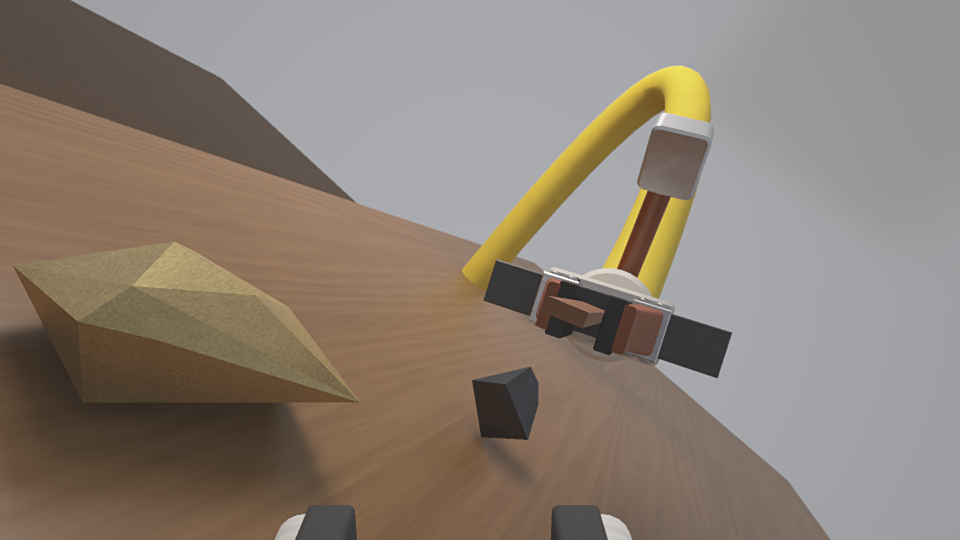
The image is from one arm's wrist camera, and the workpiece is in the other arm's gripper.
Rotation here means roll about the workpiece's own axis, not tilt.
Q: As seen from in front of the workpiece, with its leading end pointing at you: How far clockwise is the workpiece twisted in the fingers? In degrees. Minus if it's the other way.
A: 5
